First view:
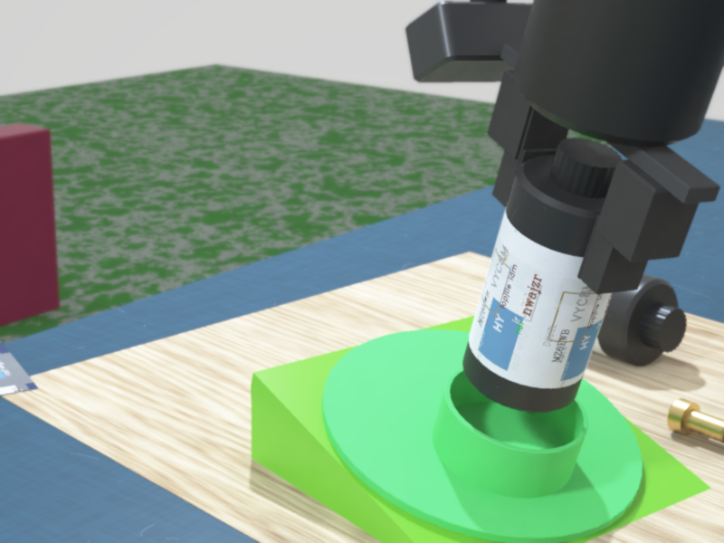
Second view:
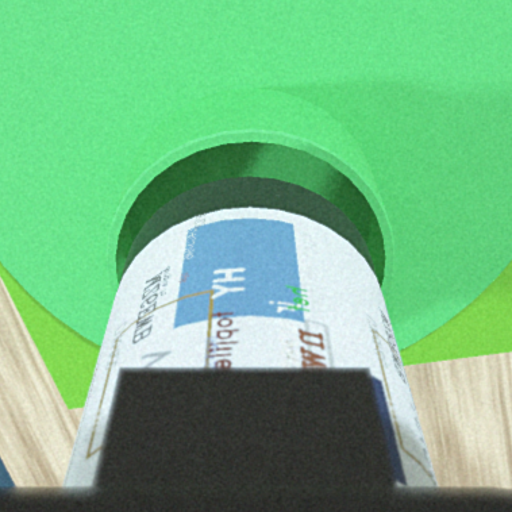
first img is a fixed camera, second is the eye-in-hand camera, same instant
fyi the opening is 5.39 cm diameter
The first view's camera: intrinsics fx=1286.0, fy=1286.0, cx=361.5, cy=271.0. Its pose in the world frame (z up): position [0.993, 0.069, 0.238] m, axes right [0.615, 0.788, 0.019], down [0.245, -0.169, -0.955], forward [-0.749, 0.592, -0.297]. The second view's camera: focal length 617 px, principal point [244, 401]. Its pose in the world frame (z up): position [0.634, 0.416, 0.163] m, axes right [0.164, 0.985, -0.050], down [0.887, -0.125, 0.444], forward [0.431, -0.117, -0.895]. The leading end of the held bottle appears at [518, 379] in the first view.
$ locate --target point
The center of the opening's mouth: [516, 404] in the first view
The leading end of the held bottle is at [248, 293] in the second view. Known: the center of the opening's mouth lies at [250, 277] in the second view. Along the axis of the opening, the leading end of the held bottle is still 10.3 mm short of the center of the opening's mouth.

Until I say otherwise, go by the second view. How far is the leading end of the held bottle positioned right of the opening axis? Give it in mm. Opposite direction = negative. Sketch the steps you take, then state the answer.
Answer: Leading end at [248, 293], opening at [250, 277]
Gap along the axis ≈ 10.3 mm
Pushed straight in, it lands at [248, 264]
Its miss has a component of 1.6 px left
Scale that way ≈ 5.0 px/mm
Offset = 1.6 / 5.0 = 0.3 mm
Answer: -0.3
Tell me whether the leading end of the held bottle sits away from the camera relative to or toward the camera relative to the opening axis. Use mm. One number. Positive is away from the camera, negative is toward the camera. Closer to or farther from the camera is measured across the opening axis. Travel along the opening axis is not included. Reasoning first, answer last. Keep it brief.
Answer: The second view: leading end at [248, 293], opening at [250, 277]
The first view: leading end at [518, 379], opening at [516, 404]
Let g be the gap along the axis, d the offset away from the second view's camera, and s the offset to the right in the second view
s ≈ -0.3 mm
In the second view it looks 2.8 mm out along the axis: 0.53 g + 0.85 d = 2.8
In the first view it looks 9.7 mm out along the axis: 0.83 g - 0.4 d + 0.39 s = 9.7
Solving: g = 10.3 mm, d = -3.1 mm
Answer: -3.1
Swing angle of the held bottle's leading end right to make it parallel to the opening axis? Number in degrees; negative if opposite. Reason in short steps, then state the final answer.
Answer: Leading end at [248, 293]
20 mm back along its center line: [249, 361]
If it were straight, that would be at [249, 361]
The difference has a component of 0.3 px left
At about 6.16 px/mm, that's 0.3 / 6.16 = 0.0 mm
Its back end leans asin(0.0 / 20) = 0° that way
Answer: 0
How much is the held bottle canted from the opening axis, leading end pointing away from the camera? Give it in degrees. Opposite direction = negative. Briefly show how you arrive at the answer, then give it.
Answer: If it were straight, the held bottle would be seen about 33° from end-on
It's seen about 33° from end-on
Its back end leans 33 - 33 = 0°
Answer: 0
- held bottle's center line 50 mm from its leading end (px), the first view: [553, 270]
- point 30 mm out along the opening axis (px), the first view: [537, 342]
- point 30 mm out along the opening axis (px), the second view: [251, 374]
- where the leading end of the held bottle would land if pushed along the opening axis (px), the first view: [511, 400]
